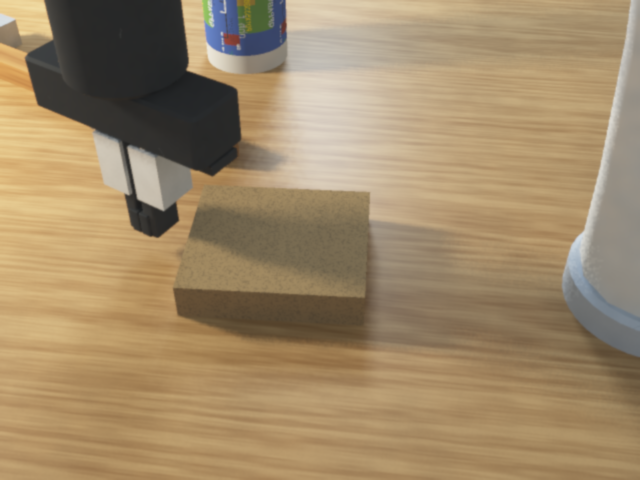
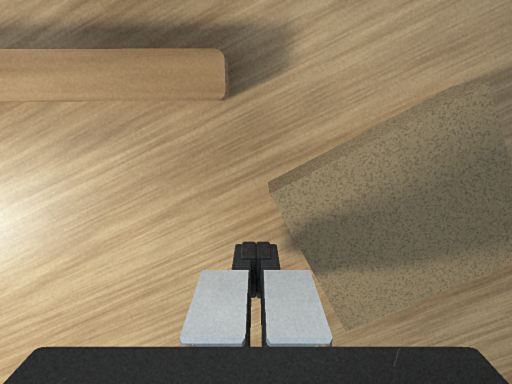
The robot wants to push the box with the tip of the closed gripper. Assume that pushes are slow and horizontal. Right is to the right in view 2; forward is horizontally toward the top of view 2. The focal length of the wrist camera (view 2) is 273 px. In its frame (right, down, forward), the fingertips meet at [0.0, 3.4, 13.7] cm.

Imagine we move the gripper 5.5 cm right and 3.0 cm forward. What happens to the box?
It slides, and turns clockwise by about 20° (seen from above).

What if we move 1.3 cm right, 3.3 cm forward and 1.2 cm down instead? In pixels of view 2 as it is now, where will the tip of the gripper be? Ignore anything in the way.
[280, 191]

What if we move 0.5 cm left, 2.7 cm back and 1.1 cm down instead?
[247, 293]
